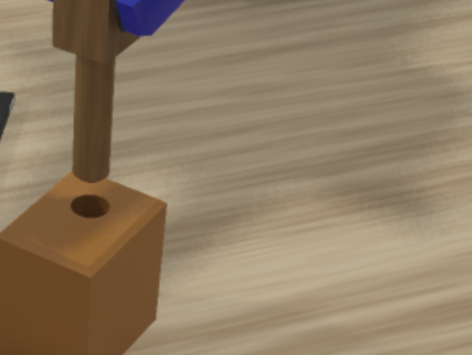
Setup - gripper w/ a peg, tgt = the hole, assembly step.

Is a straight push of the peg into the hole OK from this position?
Yes. It's lined up and straight, so slide it straight in.
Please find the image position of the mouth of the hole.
(90, 206)
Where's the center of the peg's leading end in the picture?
(90, 174)
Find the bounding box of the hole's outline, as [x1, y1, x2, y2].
[70, 194, 109, 218]
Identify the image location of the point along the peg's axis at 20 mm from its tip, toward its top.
(93, 97)
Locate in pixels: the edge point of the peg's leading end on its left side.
(76, 174)
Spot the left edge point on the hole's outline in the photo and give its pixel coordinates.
(70, 205)
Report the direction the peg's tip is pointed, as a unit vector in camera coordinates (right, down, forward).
[-0.02, 0.73, 0.69]
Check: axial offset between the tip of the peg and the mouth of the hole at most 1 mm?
no
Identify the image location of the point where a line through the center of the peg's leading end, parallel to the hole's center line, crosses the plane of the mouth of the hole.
(89, 205)
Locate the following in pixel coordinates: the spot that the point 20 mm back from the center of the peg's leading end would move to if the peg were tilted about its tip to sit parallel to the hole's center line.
(94, 97)
